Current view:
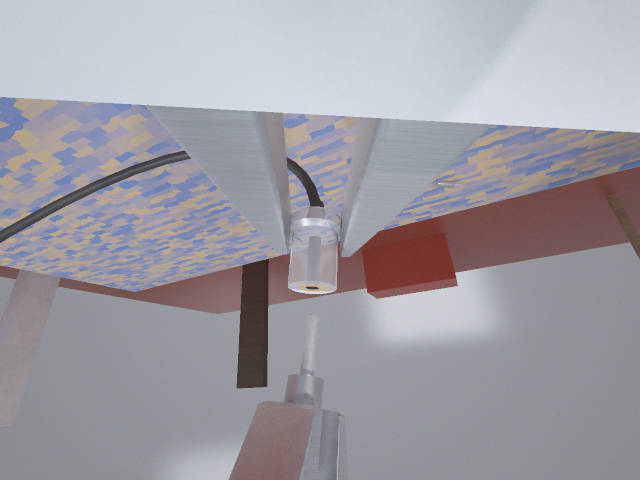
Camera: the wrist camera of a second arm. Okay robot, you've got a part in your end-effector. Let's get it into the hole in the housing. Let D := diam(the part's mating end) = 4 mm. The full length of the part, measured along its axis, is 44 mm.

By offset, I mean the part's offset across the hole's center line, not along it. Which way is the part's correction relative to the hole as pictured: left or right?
Left

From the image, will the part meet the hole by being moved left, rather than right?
Yes

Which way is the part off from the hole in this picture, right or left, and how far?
Right, 1 mm

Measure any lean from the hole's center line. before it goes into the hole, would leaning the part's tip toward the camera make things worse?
no

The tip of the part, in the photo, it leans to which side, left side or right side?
right

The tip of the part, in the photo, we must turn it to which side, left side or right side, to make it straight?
left
